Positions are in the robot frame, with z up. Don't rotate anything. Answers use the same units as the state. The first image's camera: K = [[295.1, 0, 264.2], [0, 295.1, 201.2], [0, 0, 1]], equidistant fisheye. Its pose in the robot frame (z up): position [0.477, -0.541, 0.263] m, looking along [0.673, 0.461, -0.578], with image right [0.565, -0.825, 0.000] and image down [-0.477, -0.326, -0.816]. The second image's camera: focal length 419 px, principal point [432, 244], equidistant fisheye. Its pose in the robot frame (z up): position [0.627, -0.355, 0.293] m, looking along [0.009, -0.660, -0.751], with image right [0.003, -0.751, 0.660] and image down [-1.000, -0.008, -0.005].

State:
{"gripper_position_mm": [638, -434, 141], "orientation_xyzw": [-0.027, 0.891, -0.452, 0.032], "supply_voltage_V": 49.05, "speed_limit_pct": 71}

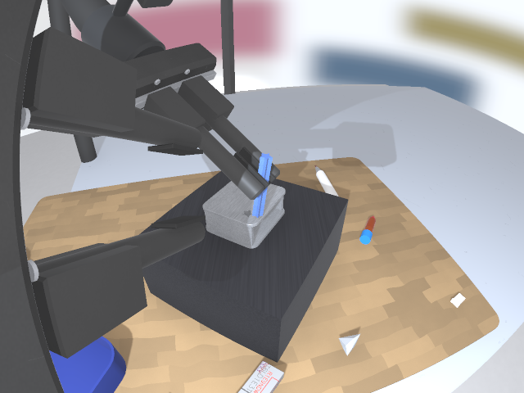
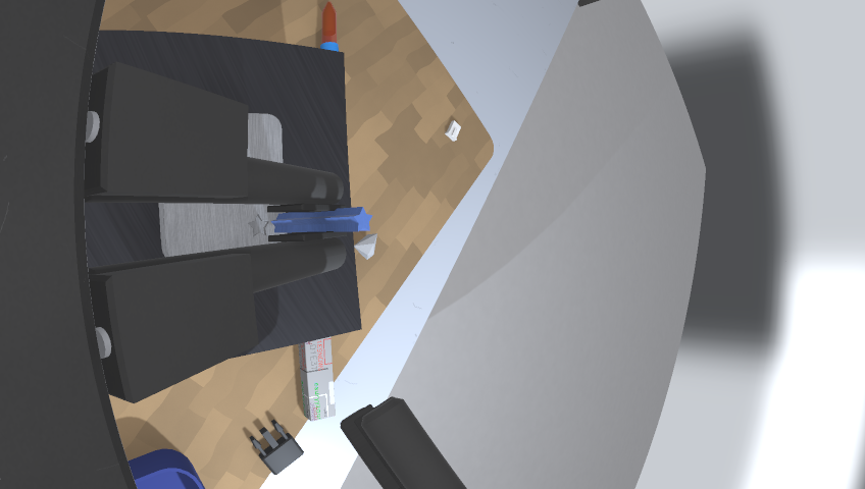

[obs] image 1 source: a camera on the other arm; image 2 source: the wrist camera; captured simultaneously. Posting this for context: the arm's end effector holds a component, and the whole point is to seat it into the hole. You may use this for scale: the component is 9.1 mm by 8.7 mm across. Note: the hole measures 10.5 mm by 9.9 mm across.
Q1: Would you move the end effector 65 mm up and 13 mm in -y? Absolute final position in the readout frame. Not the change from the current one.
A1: [638, -447, 206]
